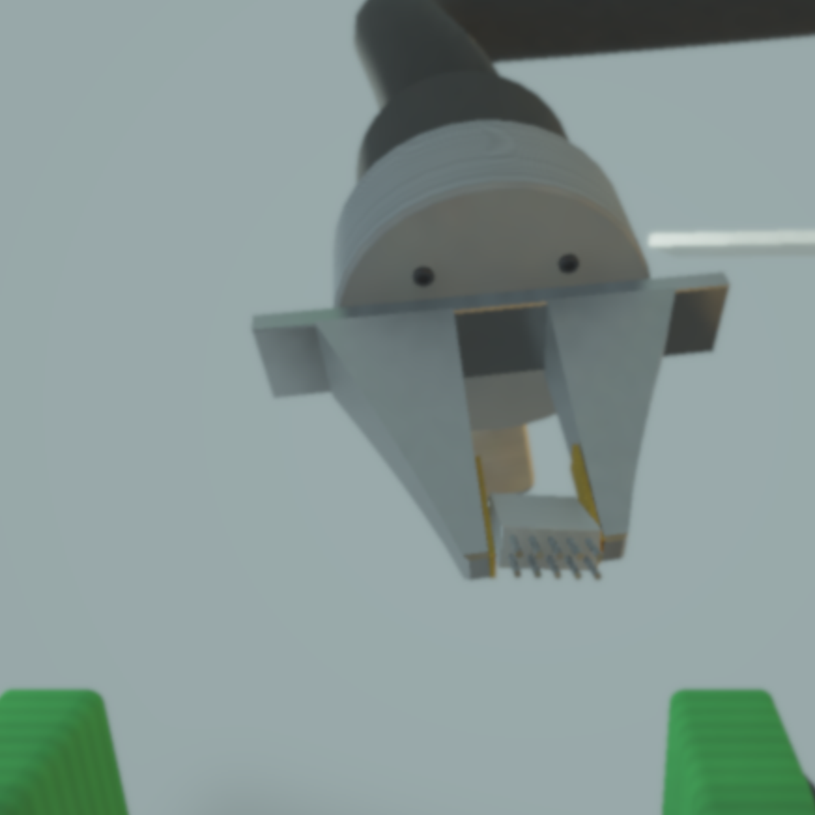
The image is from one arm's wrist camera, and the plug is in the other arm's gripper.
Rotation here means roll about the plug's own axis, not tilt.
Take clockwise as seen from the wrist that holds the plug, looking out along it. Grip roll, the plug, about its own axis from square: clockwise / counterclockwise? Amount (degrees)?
10° counterclockwise
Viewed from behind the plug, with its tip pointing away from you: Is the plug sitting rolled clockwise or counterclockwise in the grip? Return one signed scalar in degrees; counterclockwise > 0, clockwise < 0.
10
